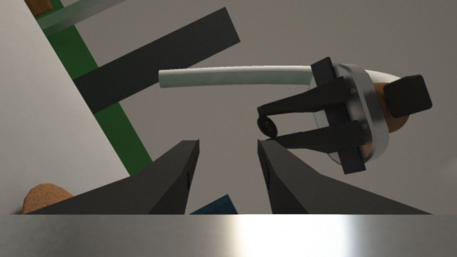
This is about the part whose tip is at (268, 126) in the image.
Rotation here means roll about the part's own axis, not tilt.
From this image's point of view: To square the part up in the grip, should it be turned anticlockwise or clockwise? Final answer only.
clockwise
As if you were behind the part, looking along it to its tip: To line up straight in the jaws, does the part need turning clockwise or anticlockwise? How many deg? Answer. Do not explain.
anticlockwise, 21 degrees
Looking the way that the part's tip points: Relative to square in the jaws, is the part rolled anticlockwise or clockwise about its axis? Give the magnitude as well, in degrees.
clockwise, 21 degrees
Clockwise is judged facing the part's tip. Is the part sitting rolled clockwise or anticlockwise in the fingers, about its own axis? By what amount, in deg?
anticlockwise, 21 degrees
